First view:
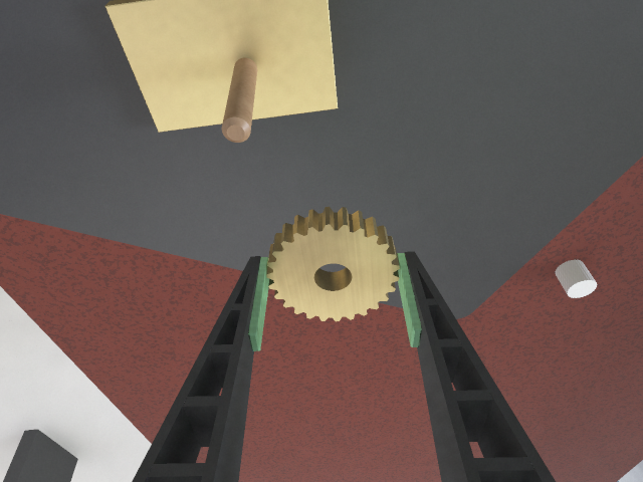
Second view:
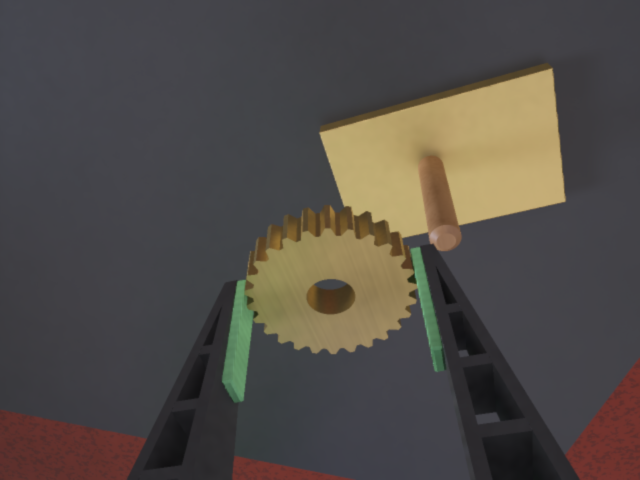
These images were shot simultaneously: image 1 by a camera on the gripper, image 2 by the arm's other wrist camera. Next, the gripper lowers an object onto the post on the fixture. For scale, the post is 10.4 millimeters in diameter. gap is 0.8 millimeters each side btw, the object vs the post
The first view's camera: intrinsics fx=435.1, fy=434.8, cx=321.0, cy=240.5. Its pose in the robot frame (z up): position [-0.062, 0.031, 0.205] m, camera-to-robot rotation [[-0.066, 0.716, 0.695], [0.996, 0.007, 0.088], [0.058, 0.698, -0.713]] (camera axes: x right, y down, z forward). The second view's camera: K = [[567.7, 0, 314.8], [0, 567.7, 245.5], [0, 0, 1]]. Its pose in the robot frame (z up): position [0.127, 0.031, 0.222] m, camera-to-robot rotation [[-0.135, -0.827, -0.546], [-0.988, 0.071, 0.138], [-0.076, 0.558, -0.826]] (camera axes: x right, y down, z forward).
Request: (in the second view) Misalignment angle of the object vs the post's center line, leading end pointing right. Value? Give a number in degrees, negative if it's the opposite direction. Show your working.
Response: Leading end at (330, 272)
10 mm back along its center line: (330, 299)
If it were straight, that would be at (327, 297)
The difference has a component of 2.6 px right
At about 4.13 px/mm, that's 2.6 / 4.13 = 0.6 mm
Its back end leans asin(0.6 / 10) = 3° that way, so its leading end points left
Answer: -3
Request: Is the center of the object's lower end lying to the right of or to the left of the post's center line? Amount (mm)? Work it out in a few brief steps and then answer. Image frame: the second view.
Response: Leading end at (330, 272), post at (446, 241)
Gap along the axis ≈ 41.8 mm
Pushed straight on, it lands at (337, 193)
Its miss has a component of 105.1 px left
Scale that way ≈ 3.14 px/mm
Offset = 105.1 / 3.14 = 33.5 mm
Answer: Left, 33.5 mm
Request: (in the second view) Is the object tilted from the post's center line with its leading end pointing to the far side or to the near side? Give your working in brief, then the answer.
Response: If it were straight, the object would be seen about 37° from end-on
It's seen about 42° from end-on
Its back end leans 42 - 37 = 5° to the far side, so its leading end points to the near side
Answer: Near side
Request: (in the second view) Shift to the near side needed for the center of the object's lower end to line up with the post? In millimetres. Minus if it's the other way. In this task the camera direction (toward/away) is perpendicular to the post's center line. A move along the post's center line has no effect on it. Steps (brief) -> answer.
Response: The second view: leading end at (330, 272), post at (446, 241)
The first view: leading end at (332, 258), post at (235, 133)
Let g be the gap along the axis, d the offset away from the second view's camera, and s the offset to the right in the second view
s ≈ -33.5 mm
In the second view it looks 1.9 mm out along the axis: 0.56 g + 0.82 d + 0.13 s = 1.9
In the first view it looks 33.5 mm out along the axis: 0.52 g - 0.84 d + 0.17 s = 33.5
Solving: g = 41.7 mm, d = -20.8 mm
Answer: -20.8
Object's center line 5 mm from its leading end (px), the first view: (332, 268)
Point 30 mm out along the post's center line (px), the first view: (227, 183)
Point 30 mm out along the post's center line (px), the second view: (458, 299)
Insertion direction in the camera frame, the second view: [0.08, -0.56, 0.83]
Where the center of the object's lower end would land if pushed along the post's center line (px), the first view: (324, 182)
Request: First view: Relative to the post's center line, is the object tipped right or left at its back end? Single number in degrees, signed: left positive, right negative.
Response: 4
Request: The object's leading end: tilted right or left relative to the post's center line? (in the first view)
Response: Right
